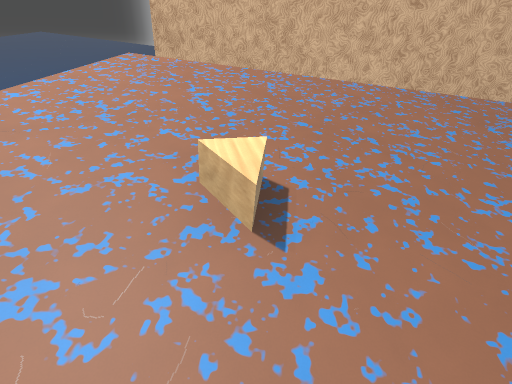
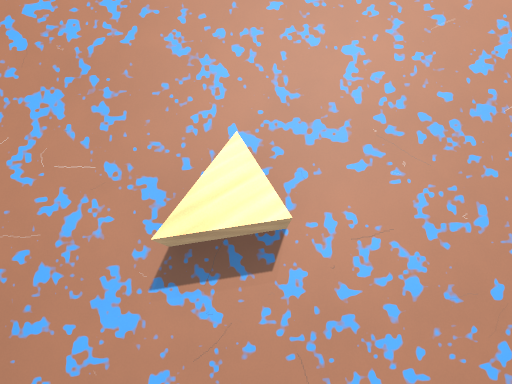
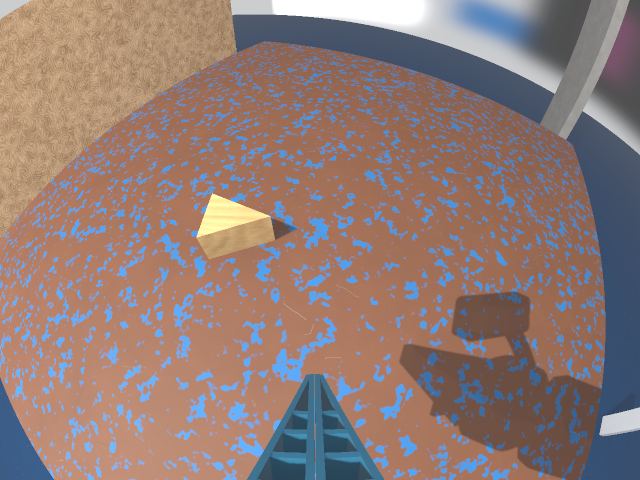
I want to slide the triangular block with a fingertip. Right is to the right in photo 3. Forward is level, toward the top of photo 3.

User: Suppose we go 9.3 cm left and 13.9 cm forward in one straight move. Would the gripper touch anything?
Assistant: No.
